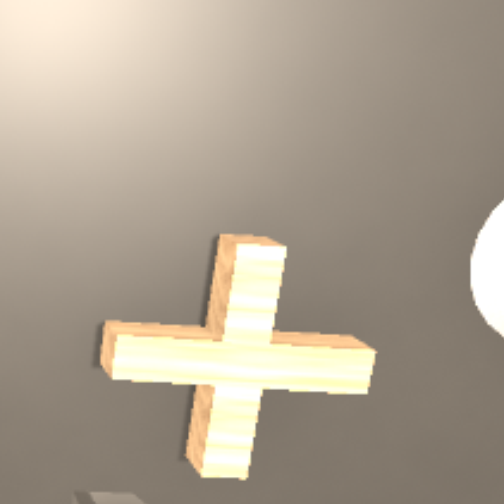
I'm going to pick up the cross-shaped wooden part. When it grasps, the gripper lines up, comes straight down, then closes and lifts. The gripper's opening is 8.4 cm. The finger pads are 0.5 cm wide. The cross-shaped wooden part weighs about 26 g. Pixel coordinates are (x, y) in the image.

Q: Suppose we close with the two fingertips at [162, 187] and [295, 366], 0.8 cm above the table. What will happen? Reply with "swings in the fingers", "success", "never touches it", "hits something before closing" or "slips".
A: hits something before closing
